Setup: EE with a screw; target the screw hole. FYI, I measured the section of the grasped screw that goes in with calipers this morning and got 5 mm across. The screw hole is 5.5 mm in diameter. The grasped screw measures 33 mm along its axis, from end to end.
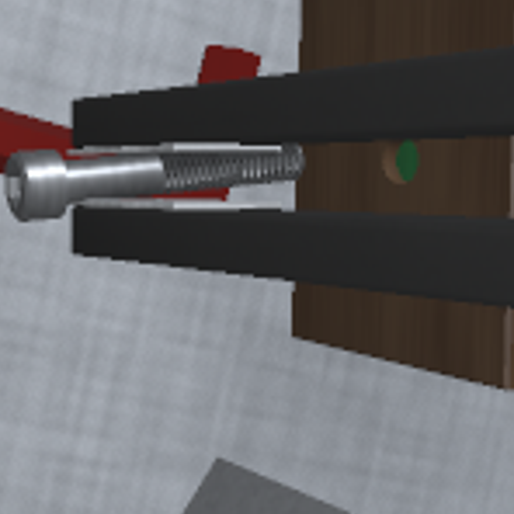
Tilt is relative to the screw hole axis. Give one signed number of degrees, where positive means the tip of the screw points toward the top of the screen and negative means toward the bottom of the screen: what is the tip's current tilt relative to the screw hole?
6

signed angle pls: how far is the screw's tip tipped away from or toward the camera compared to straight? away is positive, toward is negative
-9°
